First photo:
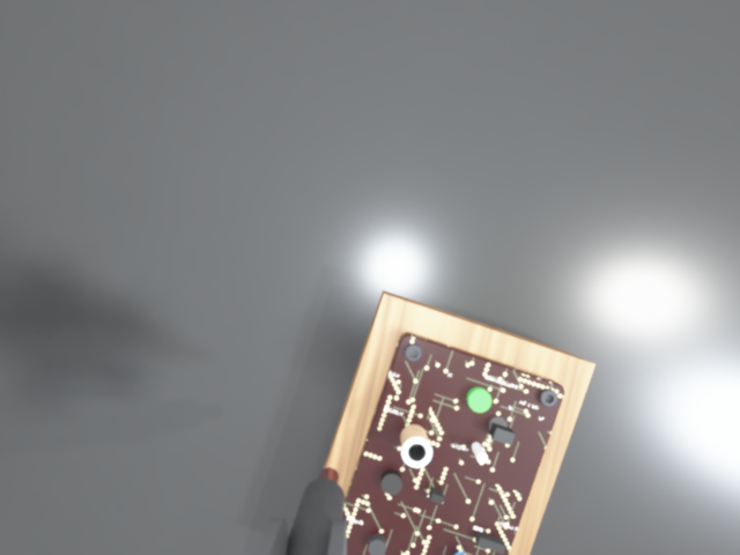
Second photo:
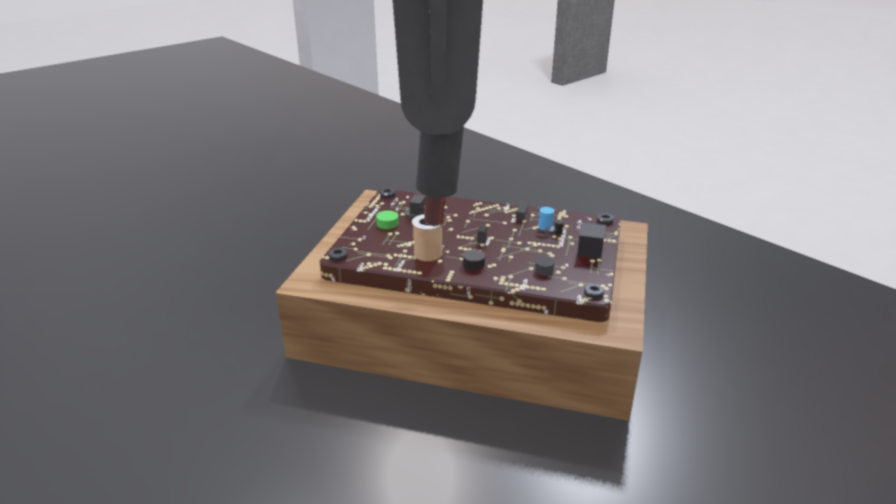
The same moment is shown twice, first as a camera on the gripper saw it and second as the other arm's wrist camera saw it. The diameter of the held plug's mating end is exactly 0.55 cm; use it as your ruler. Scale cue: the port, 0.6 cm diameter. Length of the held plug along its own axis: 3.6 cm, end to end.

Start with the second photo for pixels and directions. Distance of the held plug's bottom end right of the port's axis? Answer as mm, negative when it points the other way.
2

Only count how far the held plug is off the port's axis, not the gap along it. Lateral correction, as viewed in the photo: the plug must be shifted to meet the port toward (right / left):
Left

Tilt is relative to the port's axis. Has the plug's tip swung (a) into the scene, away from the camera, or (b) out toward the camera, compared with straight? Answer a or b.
a

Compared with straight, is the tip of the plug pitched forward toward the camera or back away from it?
The tip is pitched back away from the camera.

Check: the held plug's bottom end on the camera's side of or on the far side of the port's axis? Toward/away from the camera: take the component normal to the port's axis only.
camera's side

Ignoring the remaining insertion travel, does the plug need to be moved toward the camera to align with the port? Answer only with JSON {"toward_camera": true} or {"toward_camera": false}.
{"toward_camera": false}

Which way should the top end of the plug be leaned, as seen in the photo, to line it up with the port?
Left

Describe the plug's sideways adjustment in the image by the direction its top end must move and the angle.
Left, 5.3°
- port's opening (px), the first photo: [416, 452]
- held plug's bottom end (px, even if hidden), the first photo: [329, 474]
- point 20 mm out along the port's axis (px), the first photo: [424, 483]
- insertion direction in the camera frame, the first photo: [0.01, -0.02, 1.00]
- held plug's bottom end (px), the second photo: [433, 223]
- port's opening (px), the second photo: [427, 221]
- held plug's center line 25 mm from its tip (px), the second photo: [441, 139]
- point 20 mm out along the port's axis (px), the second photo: [426, 163]
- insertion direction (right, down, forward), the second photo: [0.00, 0.86, 0.51]
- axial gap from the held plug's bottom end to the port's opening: 13 mm
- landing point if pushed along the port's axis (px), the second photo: [433, 264]
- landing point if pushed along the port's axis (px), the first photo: [333, 455]
